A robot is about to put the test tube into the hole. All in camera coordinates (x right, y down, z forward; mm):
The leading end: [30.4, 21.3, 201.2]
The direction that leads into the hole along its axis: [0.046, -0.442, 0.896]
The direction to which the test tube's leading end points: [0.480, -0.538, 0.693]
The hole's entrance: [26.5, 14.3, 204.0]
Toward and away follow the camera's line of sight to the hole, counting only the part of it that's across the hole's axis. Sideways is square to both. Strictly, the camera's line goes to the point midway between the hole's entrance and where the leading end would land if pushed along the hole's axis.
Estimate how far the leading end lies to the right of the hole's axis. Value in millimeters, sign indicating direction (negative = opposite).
3.2

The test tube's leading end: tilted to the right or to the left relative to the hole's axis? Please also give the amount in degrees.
right, 28°

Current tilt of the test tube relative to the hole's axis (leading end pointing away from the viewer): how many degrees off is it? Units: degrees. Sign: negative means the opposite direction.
-6

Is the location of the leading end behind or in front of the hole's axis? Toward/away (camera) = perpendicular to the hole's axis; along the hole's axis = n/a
behind
